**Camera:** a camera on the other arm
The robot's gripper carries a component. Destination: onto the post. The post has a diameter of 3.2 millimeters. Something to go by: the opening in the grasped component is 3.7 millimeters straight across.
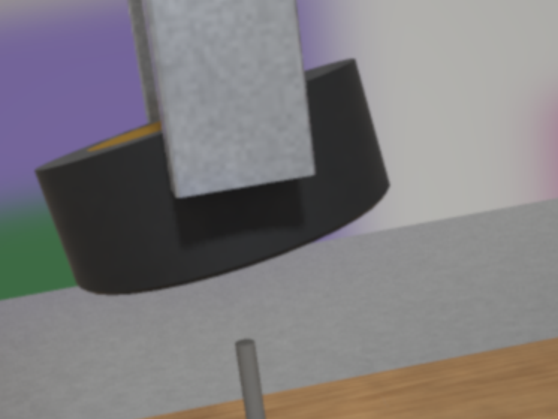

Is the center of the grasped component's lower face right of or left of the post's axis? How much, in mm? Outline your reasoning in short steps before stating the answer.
Bottom at (228, 232), post at (244, 342)
Gap along the axis ≈ 17.7 mm
Pushed straight on, it lands at (243, 334)
Its miss has a component of 0.4 px left
Scale that way ≈ 6.07 px/mm
Offset = 0.4 / 6.07 = 0.1 mm
Final answer: 0.1 mm left
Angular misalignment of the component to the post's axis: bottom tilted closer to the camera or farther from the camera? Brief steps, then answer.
If it were straight, the component would be seen about 80° from end-on
It's seen about 78° from end-on
Its tail end leans 80 - 78 = 2° closer to the camera, so its bottom points farther from the camera
Final answer: Farther
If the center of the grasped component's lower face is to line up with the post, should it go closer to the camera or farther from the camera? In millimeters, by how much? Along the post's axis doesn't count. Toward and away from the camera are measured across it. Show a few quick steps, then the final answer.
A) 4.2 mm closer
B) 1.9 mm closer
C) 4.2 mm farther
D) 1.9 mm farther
Bottom at (228, 232), post at (244, 342)
Gap along the axis ≈ 17.7 mm
Pushed straight on, it lands at (243, 334)
Its miss has a component of 8.0 px farther from the camera
Scale that way ≈ 1.9 px/mm
Offset = 8.0 / 1.9 = 4.2 mm
Final answer: A
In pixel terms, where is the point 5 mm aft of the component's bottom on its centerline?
(219, 203)
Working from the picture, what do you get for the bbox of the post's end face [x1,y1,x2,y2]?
[234, 339, 254, 345]
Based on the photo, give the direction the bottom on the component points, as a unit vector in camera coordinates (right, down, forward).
[0.33, 0.92, 0.20]
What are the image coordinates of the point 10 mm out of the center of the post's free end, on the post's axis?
(236, 283)
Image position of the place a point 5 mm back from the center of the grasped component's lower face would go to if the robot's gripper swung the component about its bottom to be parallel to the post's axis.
(224, 202)
